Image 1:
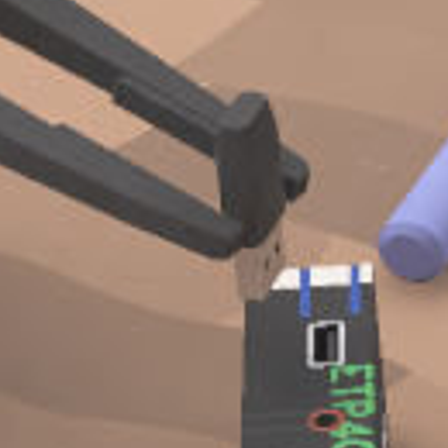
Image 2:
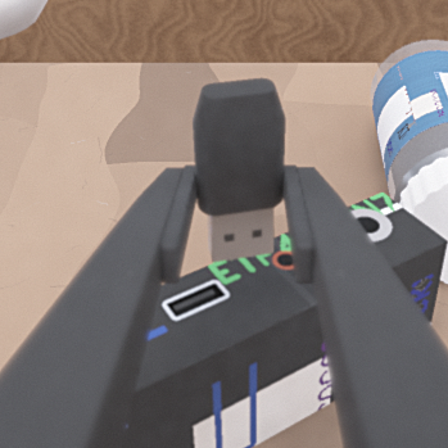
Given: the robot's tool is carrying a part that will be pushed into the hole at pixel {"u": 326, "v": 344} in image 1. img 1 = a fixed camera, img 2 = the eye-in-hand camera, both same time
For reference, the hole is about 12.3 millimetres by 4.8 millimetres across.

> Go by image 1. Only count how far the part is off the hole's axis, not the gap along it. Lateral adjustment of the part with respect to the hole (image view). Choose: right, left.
Right
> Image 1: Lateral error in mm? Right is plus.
-10 mm
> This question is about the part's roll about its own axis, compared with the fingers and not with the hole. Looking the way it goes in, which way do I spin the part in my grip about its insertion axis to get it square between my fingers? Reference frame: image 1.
Clockwise
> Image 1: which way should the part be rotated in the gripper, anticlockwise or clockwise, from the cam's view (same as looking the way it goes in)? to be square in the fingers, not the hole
clockwise
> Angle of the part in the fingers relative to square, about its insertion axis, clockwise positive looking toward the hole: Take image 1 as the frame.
-13.0°
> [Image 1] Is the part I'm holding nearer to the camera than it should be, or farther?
It's nearer than it should be.
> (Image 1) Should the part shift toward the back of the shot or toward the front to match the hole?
Toward the back
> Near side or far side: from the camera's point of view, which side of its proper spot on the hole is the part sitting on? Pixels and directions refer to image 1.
Near side
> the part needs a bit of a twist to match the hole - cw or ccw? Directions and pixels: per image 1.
ccw
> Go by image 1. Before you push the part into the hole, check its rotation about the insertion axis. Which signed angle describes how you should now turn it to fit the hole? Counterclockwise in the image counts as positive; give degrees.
+19.3°
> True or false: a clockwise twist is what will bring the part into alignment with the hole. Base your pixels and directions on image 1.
False
